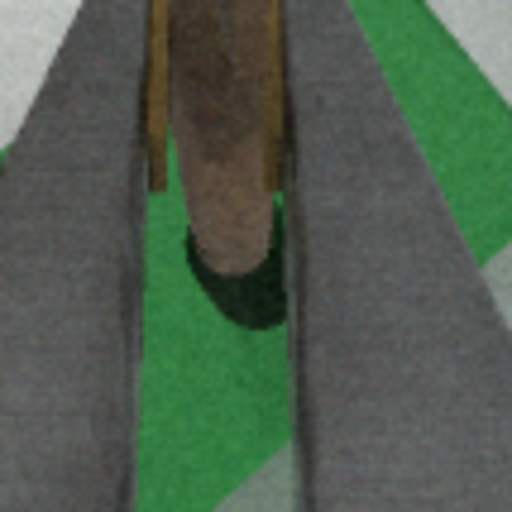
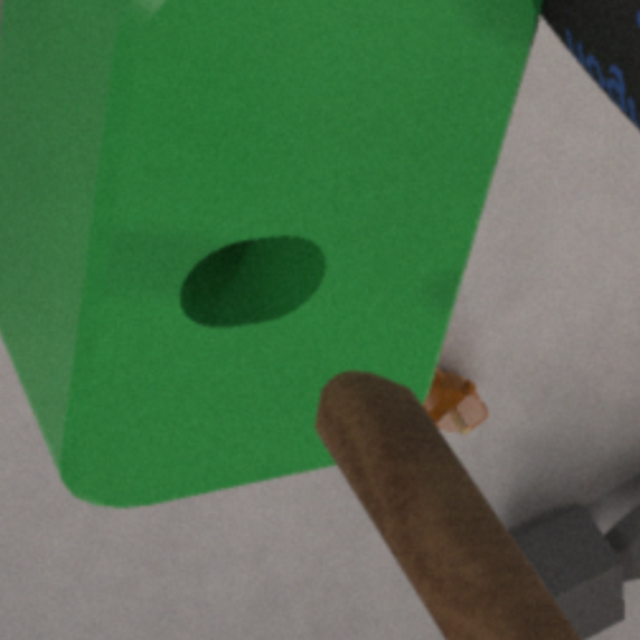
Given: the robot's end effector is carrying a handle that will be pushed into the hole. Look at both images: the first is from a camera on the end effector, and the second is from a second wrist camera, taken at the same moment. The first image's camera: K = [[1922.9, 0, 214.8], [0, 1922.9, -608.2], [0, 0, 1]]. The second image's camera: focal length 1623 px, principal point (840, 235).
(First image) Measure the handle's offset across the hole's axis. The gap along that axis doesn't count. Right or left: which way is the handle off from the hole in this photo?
It's off to the left.
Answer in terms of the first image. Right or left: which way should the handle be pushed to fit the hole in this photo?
It should be pushed to the right.
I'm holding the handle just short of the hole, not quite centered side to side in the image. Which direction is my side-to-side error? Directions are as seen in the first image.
Leftward.
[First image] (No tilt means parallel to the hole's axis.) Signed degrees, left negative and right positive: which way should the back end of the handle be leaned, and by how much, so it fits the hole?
+2°
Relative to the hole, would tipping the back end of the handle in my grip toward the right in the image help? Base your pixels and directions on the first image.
Yes
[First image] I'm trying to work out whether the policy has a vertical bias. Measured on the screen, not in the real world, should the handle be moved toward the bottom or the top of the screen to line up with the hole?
Bottom
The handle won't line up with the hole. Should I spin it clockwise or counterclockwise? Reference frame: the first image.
Spin it 22° counterclockwise.
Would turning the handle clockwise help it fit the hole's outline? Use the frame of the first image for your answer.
No.
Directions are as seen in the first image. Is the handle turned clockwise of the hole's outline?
Yes.
